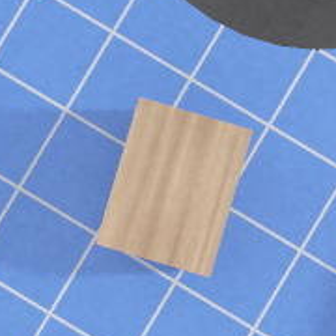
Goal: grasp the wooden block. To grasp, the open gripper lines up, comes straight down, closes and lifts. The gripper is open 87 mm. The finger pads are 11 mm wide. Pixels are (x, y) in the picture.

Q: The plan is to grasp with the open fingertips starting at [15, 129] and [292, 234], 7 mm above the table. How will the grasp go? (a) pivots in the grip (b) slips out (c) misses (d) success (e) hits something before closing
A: d
